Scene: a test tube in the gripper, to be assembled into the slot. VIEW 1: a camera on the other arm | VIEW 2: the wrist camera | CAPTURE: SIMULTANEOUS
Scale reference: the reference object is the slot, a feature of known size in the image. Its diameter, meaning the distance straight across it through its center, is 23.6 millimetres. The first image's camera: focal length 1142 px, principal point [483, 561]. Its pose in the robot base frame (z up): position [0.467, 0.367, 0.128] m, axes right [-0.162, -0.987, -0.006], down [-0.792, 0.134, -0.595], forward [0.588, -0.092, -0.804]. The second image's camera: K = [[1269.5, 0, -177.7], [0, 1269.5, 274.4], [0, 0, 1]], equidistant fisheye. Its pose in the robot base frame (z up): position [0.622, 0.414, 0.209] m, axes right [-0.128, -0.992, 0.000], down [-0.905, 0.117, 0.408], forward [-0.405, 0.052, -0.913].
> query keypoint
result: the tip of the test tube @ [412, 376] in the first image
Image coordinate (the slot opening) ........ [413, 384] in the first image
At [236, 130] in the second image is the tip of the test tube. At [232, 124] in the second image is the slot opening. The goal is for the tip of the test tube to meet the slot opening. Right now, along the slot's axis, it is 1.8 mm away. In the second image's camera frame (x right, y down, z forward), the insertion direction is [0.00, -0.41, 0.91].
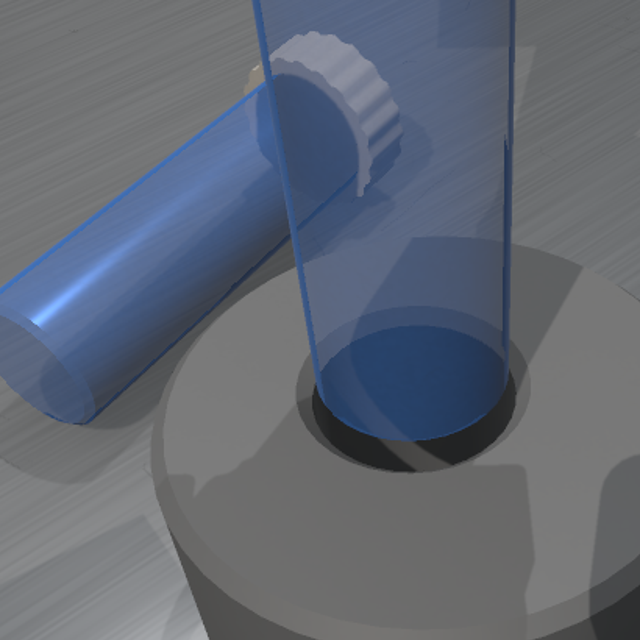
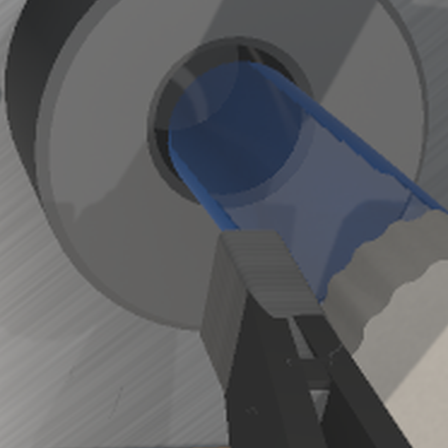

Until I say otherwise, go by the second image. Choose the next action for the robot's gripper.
It's lined up and straight, so slide it straight in.
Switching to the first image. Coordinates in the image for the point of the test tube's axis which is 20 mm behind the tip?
[401, 228]
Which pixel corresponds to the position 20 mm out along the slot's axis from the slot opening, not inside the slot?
[402, 240]
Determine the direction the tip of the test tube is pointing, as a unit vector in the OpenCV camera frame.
[0.00, 0.60, 0.80]
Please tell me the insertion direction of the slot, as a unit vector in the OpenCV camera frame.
[0.01, 0.60, 0.80]
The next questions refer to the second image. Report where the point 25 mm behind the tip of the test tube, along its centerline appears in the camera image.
[293, 189]
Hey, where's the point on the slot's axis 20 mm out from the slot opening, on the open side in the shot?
[276, 169]
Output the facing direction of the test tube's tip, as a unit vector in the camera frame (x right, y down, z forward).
[0.00, -0.40, 0.91]
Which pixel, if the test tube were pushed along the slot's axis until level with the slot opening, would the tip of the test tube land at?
[232, 127]
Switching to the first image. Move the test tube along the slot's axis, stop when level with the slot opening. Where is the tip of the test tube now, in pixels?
[413, 387]
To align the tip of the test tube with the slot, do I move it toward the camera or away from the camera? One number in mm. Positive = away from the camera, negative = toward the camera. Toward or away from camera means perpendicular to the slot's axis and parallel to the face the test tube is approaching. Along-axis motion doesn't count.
0
